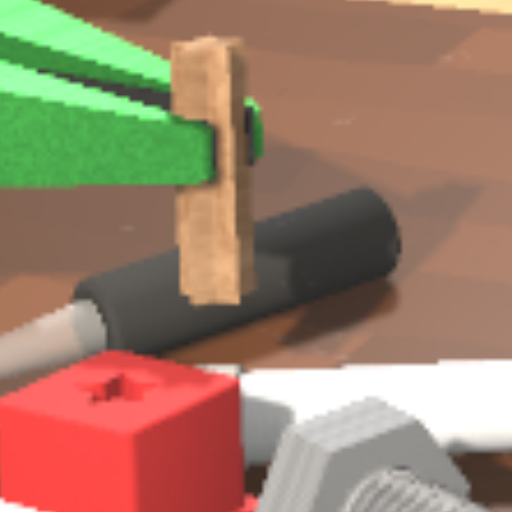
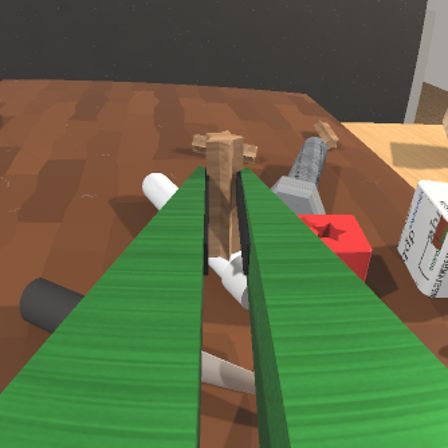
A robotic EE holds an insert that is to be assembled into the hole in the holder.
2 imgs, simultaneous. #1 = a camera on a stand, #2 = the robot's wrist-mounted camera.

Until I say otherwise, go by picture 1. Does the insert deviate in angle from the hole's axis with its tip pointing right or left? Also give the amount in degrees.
0°
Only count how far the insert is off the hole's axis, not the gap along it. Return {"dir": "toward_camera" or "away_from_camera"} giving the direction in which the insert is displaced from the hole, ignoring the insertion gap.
{"dir": "away_from_camera"}
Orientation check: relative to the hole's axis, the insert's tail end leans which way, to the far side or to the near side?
Far side
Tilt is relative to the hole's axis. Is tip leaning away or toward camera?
toward
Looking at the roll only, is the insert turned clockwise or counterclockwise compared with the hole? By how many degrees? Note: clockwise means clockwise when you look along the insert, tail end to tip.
0°
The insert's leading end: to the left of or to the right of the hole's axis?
Right
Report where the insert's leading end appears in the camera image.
(217, 297)
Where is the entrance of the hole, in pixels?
(118, 389)
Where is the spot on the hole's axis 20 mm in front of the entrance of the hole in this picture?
(112, 252)
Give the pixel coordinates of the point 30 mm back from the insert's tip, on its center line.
(209, 99)
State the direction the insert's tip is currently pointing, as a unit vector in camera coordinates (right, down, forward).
[0.02, 0.98, 0.17]
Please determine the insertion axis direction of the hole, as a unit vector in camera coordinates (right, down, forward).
[0.02, 0.98, 0.20]
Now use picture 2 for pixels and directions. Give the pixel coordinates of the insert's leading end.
(223, 251)
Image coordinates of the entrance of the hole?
(328, 231)
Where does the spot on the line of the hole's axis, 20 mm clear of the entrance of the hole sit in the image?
(336, 179)
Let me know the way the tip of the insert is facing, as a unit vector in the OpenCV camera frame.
[0.02, 0.90, 0.44]
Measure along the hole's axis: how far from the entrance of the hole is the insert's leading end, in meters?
0.0003 m
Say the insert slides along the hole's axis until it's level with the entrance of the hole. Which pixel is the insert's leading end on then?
(223, 252)
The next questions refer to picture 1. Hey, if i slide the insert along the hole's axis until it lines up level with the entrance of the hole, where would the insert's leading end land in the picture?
(217, 299)
